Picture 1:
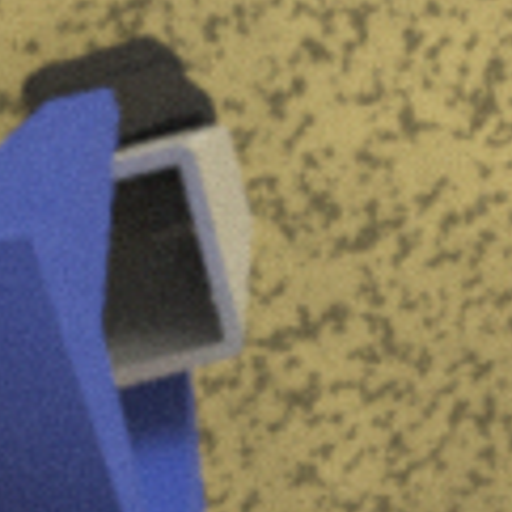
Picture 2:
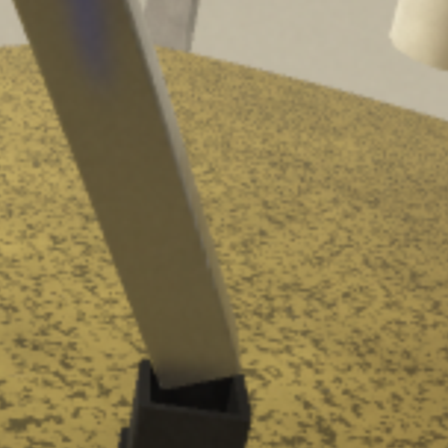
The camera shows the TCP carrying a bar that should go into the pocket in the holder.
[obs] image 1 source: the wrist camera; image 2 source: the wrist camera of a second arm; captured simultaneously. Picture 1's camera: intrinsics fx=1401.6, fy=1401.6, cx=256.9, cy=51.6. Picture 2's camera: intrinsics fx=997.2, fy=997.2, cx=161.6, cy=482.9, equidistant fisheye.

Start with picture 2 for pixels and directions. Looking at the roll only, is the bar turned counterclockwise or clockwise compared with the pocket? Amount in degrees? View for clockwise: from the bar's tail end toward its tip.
0.7 deg clockwise

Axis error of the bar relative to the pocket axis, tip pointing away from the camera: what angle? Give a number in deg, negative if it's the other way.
21.5

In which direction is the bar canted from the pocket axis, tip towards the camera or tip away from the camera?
Away

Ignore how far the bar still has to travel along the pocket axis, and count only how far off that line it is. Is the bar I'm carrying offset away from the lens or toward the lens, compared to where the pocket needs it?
It's offset away from the lens.

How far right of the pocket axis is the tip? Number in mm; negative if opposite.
0
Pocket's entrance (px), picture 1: (160, 177)
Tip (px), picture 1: (188, 188)
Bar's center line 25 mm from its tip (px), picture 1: (180, 197)
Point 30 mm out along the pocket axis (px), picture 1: (217, 239)
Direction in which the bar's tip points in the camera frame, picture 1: [0.00, 0.04, 1.00]
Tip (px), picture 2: (199, 353)
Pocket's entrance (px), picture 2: (193, 388)
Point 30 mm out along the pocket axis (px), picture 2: (215, 275)
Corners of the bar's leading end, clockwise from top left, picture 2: (159, 335), (236, 319), (241, 374), (160, 390)
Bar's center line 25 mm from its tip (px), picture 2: (173, 276)
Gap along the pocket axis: 8 mm
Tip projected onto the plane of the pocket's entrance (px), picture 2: (193, 383)
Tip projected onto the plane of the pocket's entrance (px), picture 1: (173, 172)

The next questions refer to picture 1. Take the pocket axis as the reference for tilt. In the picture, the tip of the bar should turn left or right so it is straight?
left

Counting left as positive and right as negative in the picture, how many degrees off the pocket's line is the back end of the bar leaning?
21.7°
